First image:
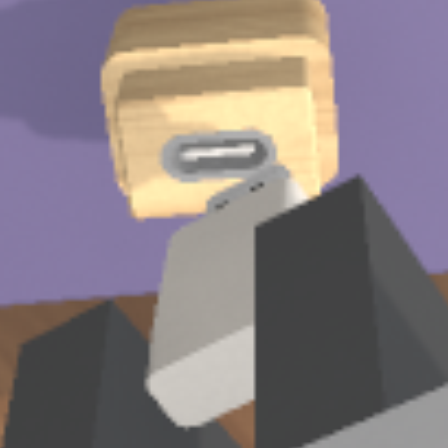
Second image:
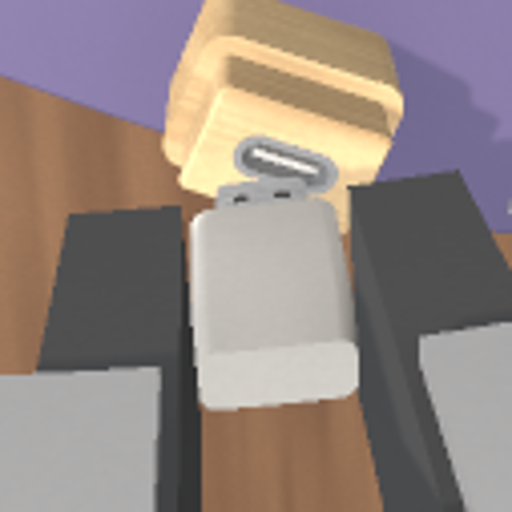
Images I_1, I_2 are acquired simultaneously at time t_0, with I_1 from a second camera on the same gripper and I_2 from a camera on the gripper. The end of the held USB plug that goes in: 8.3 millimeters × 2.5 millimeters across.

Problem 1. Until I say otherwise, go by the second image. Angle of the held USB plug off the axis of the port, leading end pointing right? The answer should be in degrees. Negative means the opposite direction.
-2
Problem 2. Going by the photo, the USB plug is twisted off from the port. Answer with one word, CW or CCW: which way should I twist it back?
CW
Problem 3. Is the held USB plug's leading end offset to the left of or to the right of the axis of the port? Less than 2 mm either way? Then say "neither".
Left
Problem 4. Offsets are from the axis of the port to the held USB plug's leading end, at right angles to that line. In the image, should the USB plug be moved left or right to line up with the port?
Right
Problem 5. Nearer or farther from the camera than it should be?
nearer
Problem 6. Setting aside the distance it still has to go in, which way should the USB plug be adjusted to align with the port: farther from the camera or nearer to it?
Farther
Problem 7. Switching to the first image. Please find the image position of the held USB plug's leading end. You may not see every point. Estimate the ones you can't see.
[248, 190]
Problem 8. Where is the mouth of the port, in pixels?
[218, 155]
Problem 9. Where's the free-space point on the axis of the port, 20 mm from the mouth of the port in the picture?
[210, 262]
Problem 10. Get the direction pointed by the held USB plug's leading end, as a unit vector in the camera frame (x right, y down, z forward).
[0.08, -0.60, 0.80]
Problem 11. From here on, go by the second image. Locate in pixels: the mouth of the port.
[285, 165]
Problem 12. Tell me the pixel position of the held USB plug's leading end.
[260, 190]
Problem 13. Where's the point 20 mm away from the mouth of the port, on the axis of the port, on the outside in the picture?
[292, 281]
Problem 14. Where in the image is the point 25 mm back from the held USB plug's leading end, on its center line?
[276, 352]
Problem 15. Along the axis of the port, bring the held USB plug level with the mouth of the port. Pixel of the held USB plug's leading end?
[260, 154]
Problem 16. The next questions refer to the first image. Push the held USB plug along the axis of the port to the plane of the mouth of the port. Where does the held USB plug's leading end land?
[249, 156]
